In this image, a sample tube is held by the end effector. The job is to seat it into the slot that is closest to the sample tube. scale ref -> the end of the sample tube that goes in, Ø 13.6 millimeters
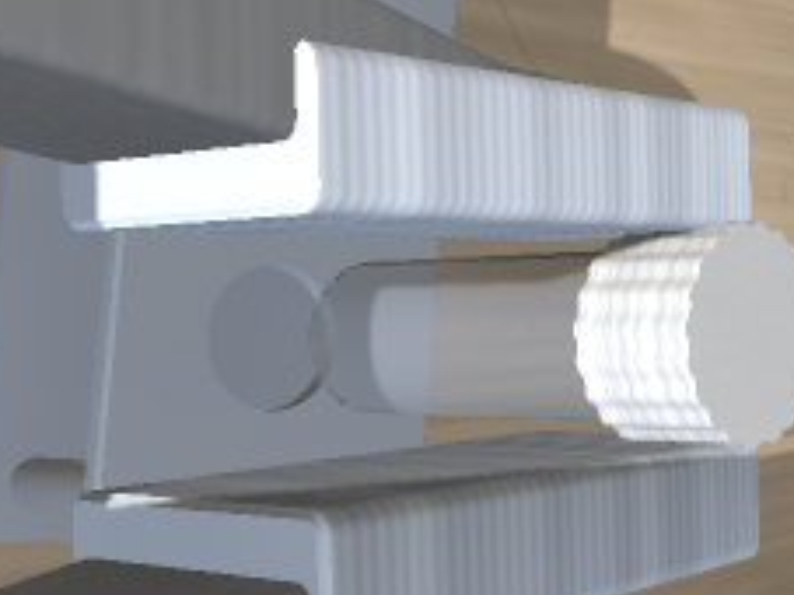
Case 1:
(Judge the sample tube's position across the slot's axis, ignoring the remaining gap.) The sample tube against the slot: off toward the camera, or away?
toward the camera
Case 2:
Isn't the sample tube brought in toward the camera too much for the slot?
Yes
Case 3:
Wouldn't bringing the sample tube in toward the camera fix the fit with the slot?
No
